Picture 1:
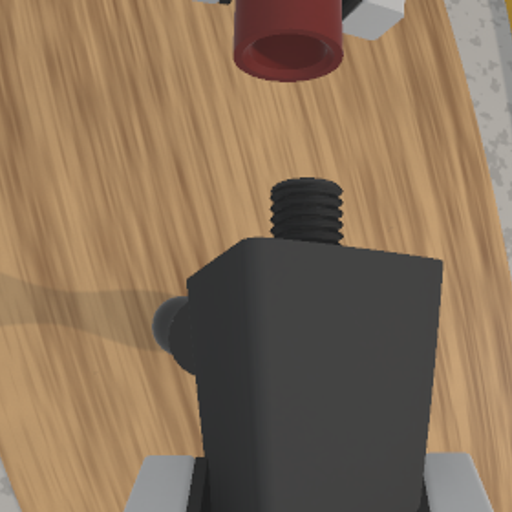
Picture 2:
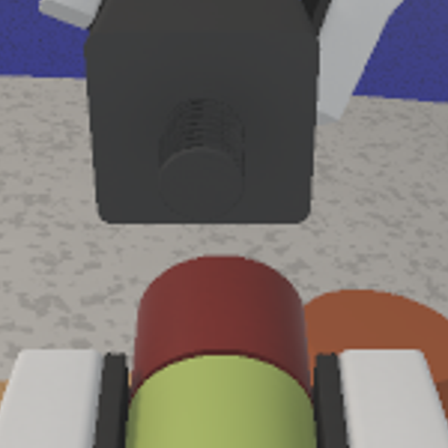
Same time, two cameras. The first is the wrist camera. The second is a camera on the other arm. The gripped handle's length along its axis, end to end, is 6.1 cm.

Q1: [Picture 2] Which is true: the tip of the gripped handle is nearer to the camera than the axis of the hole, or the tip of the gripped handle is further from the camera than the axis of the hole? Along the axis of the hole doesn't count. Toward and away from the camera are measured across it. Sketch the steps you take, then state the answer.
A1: Picture 2: tip at (201, 185), hole at (221, 321)
Picture 1: tip at (306, 188), hole at (288, 57)
Let g be the gap along the axis, d the offset away from picture 2's camera, and s the offset to the right in picture 2
s ≈ -2.2 mm
In picture 2 it looks 14.9 mm out along the axis: 0.66 g - 0.75 d - 0.01 s = 14.9
In picture 1 it looks 18.2 mm out along the axis: 0.86 g + 0.47 d - 0.2 s = 18.2
Solving: g = 21.3 mm, d = -1.1 mm
Final answer: Nearer

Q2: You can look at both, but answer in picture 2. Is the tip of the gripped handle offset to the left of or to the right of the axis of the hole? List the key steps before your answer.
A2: Tip at (201, 185), hole at (221, 321)
Gap along the axis ≈ 21.4 mm
Pushed straight in, it lands at (197, 312)
Its miss has a component of 23.2 px to the left
Scale that way ≈ 10.6 px/mm
Offset = 23.2 / 10.6 = 2.2 mm
Final answer: Left
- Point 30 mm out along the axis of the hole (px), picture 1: (288, 249)
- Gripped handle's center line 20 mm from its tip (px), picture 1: (307, 332)
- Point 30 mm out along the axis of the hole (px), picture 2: (221, 153)
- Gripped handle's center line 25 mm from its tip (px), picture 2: (204, 79)
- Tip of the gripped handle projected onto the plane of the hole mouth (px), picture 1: (305, 56)

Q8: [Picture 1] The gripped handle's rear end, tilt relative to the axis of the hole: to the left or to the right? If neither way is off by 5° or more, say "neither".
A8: neither
